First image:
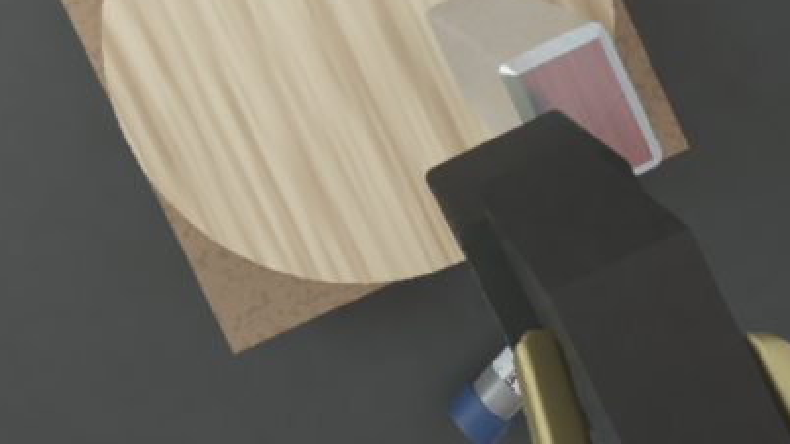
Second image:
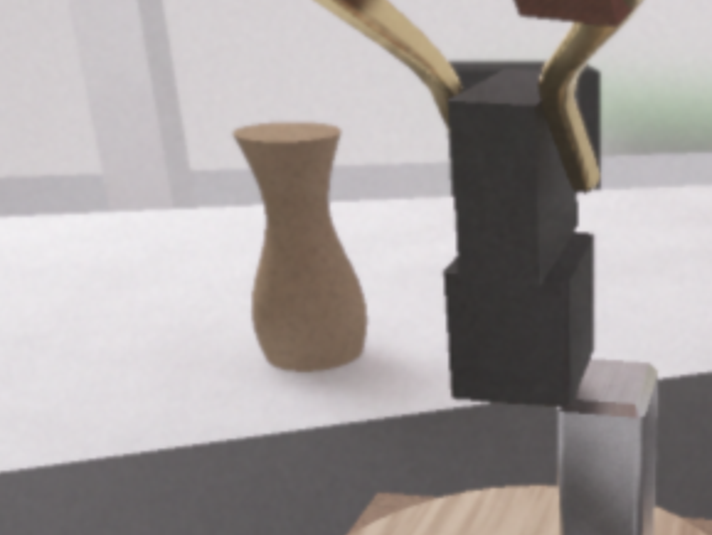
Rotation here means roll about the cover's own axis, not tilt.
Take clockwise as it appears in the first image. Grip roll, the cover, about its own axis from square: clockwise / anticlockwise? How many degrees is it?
anticlockwise, 26.7°
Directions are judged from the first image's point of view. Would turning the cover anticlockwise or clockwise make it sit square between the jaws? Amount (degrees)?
clockwise, 26.7°
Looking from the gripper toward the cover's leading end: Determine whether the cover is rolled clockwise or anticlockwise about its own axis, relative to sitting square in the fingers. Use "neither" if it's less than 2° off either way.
anticlockwise
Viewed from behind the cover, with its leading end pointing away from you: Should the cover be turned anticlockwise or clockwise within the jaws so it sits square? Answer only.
clockwise
